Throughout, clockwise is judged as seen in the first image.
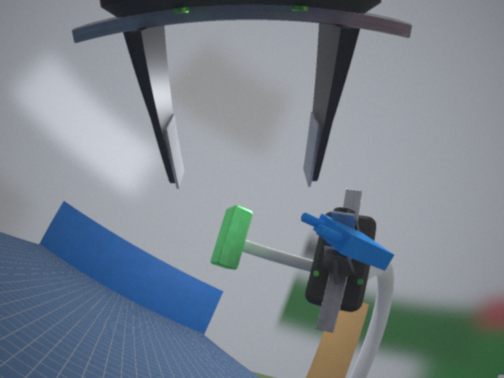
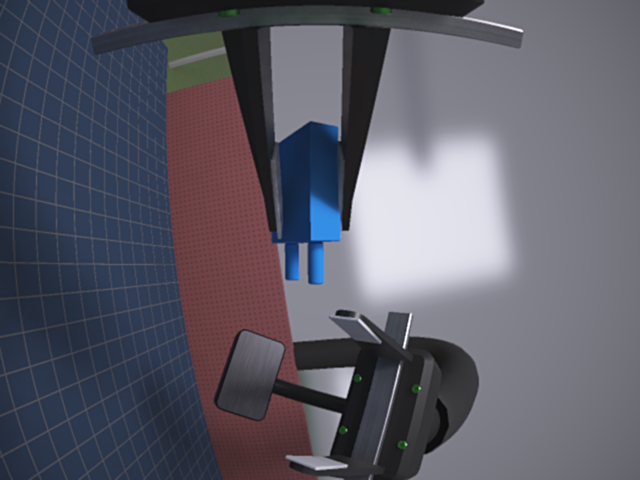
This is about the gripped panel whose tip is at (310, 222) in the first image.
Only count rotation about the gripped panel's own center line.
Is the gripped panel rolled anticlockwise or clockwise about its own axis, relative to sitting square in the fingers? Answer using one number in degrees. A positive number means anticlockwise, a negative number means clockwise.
-29.1
